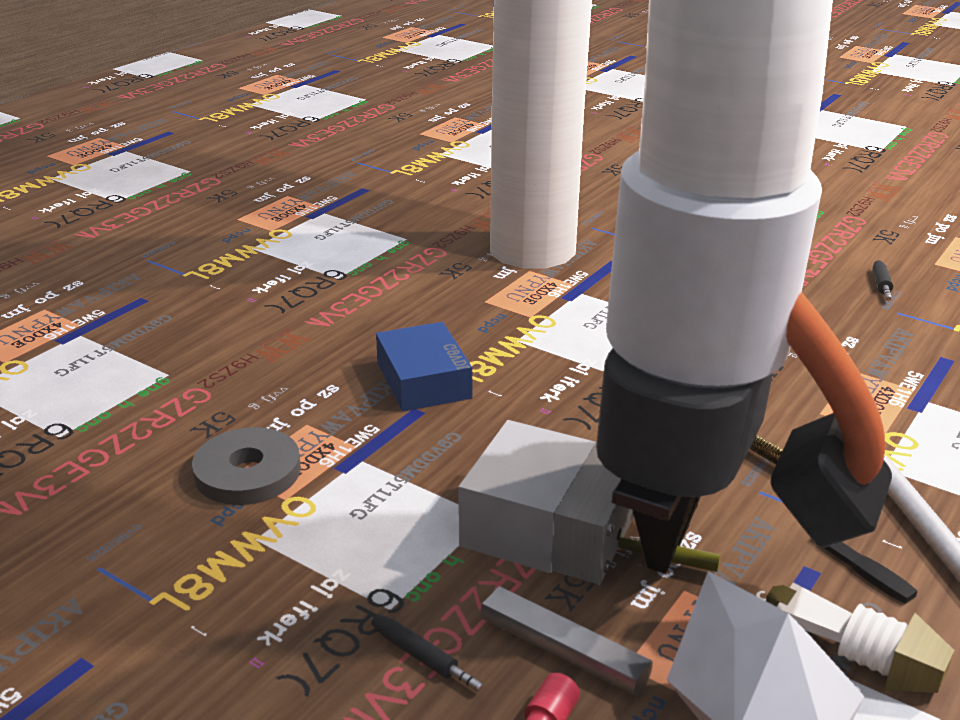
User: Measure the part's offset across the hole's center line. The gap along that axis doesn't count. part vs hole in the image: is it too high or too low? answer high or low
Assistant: low

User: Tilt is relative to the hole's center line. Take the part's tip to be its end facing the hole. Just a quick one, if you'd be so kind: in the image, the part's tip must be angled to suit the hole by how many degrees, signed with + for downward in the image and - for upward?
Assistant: -4°

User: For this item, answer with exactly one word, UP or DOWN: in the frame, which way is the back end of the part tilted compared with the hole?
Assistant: UP
